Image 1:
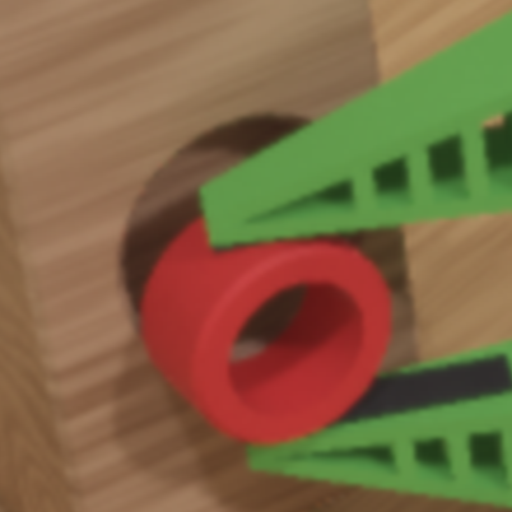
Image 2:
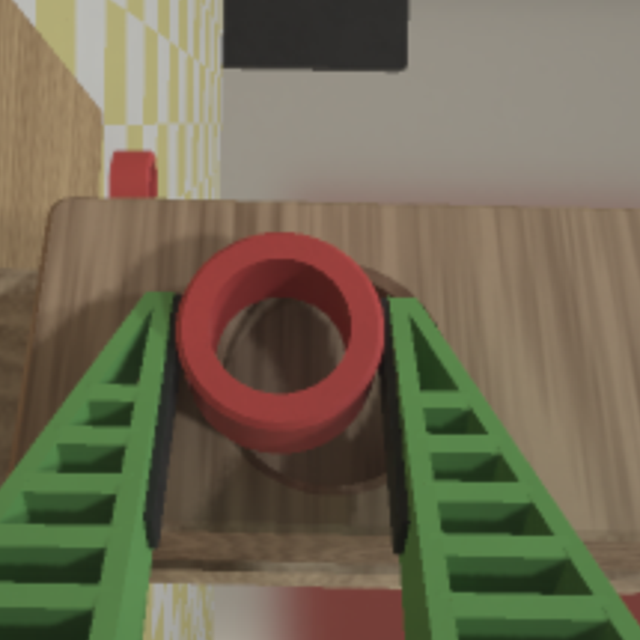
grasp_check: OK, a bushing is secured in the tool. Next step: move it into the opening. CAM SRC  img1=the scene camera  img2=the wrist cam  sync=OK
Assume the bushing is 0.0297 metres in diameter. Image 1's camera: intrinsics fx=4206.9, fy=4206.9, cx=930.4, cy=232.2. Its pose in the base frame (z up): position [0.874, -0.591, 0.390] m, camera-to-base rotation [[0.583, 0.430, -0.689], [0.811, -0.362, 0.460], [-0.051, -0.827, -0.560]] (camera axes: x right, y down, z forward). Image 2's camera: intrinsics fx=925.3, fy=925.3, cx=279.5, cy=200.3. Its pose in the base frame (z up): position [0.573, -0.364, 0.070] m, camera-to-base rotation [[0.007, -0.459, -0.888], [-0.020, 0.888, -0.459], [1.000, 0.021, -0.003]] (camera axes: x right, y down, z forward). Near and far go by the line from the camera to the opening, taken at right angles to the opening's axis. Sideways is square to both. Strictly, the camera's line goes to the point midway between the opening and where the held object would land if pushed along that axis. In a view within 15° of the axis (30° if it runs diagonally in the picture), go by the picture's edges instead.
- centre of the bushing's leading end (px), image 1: x=241, y=295
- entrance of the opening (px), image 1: x=244, y=240
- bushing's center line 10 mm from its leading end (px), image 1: x=276, y=329
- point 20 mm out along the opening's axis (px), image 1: x=316, y=306
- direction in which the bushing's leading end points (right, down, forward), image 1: [-0.58, -0.44, 0.68]
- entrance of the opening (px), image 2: x=331, y=371
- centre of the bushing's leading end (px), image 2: x=280, y=357
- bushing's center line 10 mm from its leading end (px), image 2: x=280, y=336
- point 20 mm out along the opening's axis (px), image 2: x=339, y=328
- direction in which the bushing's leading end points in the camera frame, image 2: [0.01, 0.46, 0.89]
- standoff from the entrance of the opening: 0.3 mm
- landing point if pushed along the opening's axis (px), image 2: x=280, y=358
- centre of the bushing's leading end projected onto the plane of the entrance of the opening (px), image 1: x=239, y=294

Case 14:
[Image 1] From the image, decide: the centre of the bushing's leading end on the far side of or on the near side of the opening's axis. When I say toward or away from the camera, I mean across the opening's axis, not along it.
far side

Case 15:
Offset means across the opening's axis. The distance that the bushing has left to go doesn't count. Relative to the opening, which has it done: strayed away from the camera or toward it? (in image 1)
away

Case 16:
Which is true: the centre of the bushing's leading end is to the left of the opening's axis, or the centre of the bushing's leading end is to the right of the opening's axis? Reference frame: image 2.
left

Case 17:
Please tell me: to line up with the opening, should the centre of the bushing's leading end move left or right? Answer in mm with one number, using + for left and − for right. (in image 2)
-8.1
